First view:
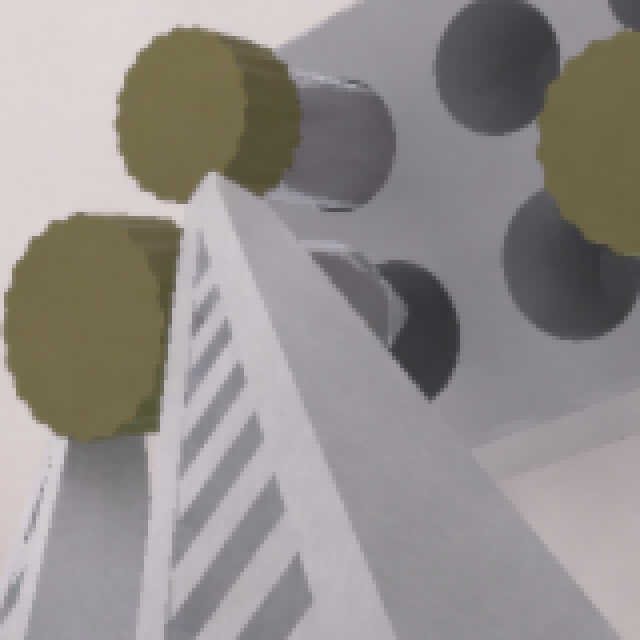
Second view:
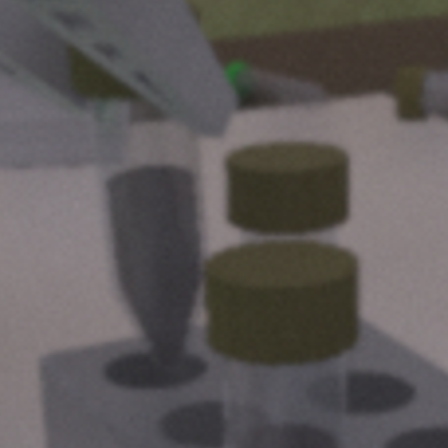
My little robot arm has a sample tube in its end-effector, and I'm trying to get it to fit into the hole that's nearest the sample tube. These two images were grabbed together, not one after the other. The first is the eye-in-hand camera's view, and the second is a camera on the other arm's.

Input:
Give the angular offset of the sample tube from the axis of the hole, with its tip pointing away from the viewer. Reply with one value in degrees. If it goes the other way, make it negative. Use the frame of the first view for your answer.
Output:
3

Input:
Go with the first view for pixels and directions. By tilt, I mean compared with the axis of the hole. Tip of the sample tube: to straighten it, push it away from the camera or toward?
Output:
Toward

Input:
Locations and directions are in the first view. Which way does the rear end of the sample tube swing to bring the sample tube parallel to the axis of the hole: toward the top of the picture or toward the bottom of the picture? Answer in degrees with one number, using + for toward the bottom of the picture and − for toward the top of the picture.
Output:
-3

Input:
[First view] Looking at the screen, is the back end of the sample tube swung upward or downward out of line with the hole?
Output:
downward
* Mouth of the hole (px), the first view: [398, 333]
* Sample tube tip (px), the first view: [392, 311]
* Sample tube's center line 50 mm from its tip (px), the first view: [86, 324]
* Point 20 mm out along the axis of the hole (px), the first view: [286, 328]
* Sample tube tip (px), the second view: [170, 365]
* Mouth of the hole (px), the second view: [155, 369]
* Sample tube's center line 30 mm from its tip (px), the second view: [148, 166]
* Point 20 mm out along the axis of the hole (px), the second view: [147, 236]
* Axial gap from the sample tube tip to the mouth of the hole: 0.3 mm
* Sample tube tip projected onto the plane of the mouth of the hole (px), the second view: [170, 367]
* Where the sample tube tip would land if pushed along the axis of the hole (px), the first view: [393, 312]
